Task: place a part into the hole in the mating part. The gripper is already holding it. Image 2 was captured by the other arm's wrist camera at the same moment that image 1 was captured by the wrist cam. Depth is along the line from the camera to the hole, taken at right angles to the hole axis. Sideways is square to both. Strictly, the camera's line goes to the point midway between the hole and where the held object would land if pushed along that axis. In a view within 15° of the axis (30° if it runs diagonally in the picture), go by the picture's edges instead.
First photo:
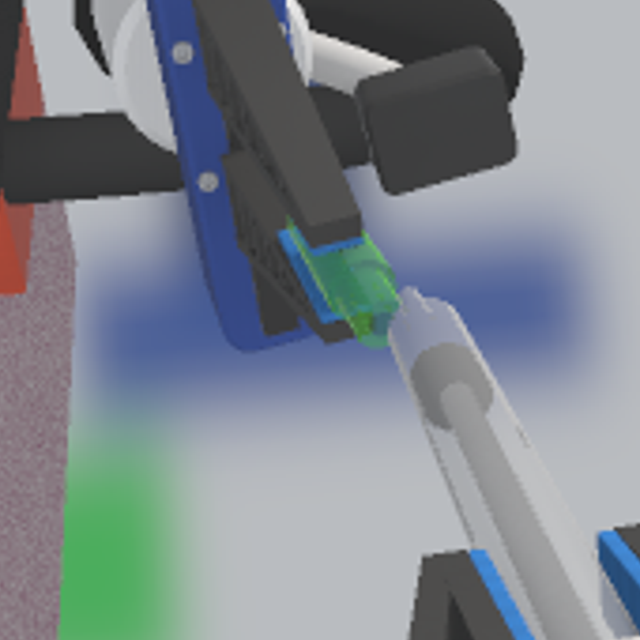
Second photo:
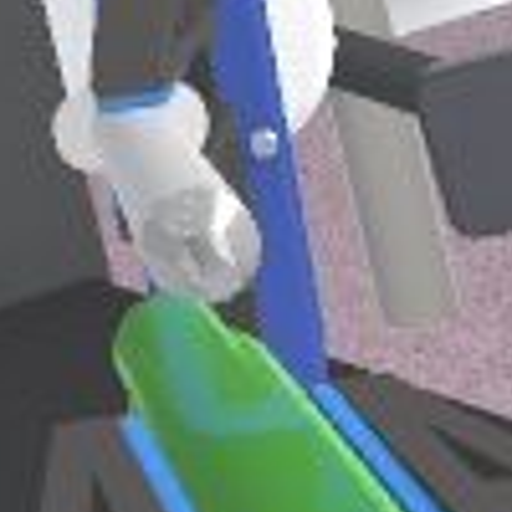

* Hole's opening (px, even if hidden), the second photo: [168, 345]
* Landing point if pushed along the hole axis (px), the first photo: [403, 290]

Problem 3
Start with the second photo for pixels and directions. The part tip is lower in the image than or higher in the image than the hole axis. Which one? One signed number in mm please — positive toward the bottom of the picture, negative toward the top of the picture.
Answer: -5

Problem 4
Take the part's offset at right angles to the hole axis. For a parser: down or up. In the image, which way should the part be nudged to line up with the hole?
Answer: down
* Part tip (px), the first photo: [408, 296]
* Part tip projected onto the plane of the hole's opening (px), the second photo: [228, 289]
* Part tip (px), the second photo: [220, 280]
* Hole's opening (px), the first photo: [382, 324]
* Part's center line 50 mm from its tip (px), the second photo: [157, 173]

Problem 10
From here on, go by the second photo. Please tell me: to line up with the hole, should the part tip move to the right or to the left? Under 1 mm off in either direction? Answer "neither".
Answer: Left

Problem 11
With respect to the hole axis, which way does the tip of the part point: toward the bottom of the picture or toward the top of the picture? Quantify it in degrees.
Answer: Up, 7 degrees

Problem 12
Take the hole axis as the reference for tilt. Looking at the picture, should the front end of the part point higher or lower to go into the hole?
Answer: lower
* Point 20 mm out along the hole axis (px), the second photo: [112, 260]
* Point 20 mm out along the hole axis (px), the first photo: [426, 396]

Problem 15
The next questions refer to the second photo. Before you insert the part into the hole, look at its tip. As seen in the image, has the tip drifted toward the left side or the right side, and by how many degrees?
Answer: The left side, 9 degrees

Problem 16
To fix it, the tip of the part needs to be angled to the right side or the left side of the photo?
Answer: It needs to be angled to the right side.
